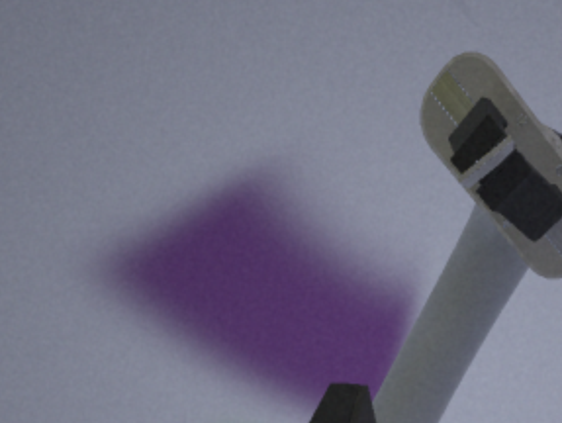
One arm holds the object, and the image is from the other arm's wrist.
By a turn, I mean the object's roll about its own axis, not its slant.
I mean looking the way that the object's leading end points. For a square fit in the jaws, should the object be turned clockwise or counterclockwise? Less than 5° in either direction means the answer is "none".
clockwise

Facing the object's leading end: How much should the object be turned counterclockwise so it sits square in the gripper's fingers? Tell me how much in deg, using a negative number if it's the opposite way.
8

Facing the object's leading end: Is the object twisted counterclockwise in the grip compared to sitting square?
no

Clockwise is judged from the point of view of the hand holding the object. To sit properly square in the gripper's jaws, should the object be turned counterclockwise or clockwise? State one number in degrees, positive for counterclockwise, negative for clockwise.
-8
